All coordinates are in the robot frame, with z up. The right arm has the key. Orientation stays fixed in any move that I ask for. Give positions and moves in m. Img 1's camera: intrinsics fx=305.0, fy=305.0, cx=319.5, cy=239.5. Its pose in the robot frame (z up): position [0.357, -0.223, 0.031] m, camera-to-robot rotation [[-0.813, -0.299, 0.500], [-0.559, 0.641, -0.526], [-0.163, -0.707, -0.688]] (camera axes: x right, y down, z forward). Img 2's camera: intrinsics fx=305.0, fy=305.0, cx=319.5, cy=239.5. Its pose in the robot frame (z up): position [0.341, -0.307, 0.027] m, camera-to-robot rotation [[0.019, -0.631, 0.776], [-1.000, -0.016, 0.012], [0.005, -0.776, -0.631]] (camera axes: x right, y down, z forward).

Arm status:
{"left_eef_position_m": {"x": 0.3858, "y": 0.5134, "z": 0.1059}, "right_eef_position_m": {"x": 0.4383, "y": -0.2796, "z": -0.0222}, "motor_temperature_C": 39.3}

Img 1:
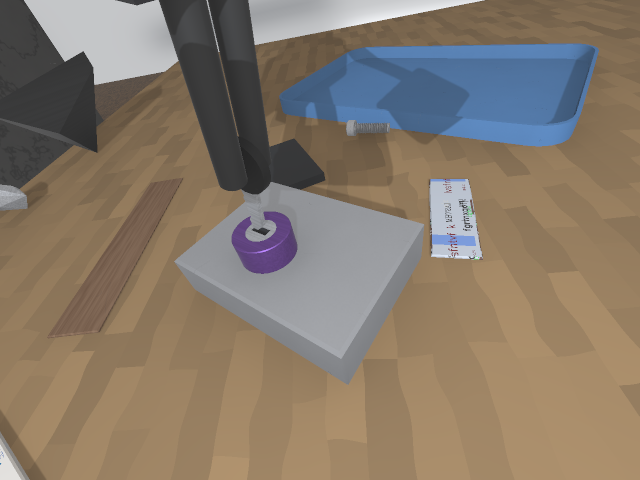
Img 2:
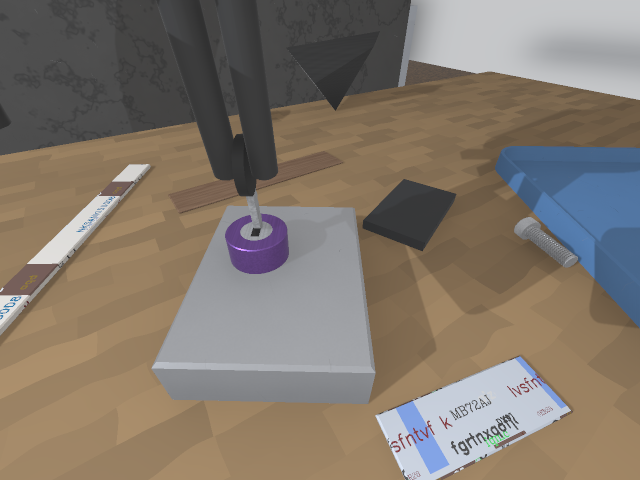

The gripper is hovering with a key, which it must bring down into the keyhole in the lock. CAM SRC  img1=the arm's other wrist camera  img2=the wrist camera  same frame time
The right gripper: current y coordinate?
-0.2796 m

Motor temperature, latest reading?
39.3 C

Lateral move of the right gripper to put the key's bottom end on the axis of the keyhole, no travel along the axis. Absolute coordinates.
{"x": 0.4359, "y": -0.2788, "z": -0.0222}

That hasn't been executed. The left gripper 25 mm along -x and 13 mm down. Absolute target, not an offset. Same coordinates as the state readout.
{"x": 0.3608, "y": 0.5134, "z": 0.0929}
